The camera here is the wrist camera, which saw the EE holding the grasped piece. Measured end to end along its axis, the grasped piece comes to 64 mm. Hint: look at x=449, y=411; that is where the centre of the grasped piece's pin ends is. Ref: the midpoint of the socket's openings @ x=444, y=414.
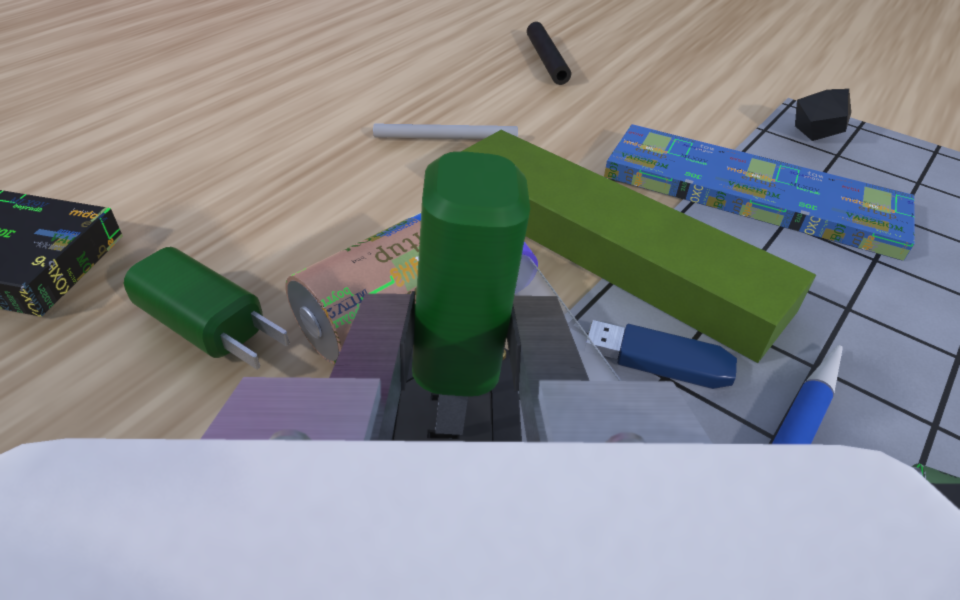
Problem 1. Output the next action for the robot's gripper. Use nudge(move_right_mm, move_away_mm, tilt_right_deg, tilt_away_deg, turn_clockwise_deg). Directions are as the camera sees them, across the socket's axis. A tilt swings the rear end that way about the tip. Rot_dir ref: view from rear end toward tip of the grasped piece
nudge(-1.2, 0.7, -4, 5, 1)
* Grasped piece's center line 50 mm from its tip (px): x=470, y=240
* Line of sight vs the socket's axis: 45°
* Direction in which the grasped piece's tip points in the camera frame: [-0.11, 0.76, 0.64]
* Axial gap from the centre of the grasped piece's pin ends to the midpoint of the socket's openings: 1.9 mm
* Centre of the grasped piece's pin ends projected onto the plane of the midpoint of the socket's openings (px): x=449, y=417
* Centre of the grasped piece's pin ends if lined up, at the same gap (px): x=444, y=409
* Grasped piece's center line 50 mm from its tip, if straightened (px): x=451, y=226
